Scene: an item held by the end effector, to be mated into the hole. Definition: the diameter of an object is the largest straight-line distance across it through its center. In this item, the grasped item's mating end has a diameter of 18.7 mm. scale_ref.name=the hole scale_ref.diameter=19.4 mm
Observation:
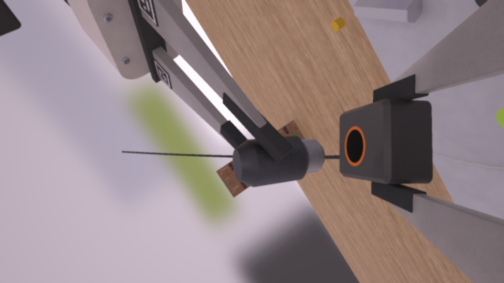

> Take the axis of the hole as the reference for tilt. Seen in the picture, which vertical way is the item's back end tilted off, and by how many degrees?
Down, 6.9°
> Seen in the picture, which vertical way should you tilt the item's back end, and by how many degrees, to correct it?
Up, 6.9°
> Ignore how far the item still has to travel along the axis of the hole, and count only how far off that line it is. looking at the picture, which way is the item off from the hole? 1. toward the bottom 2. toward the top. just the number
1
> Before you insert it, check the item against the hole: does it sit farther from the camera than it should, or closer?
Closer
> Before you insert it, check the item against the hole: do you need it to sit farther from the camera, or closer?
Farther
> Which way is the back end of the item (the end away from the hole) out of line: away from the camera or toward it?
Toward it
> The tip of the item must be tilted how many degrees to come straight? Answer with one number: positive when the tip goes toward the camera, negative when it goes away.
+10.8°
